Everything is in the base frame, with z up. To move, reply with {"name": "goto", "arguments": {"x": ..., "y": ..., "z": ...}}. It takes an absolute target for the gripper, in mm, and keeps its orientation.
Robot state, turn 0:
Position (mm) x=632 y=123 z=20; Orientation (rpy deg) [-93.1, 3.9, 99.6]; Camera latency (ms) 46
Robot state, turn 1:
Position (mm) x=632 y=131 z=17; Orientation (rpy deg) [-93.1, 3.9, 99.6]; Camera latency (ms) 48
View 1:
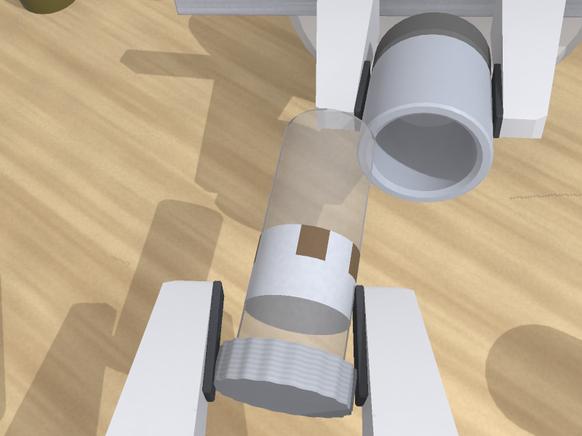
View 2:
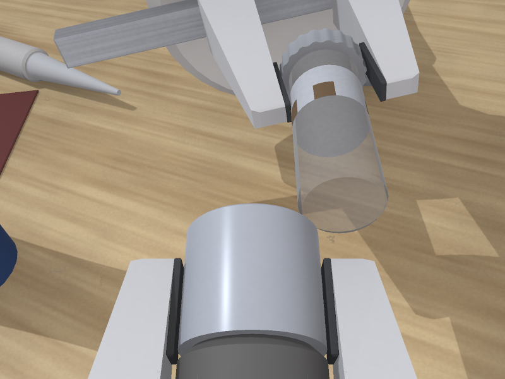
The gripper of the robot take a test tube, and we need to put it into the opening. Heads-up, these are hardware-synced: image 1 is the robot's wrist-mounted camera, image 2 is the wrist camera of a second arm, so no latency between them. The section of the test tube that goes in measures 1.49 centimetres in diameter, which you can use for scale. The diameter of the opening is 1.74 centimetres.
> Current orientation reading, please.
[-93.1, 3.9, 99.6]
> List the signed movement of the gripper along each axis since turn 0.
x=0 y=8 z=-3
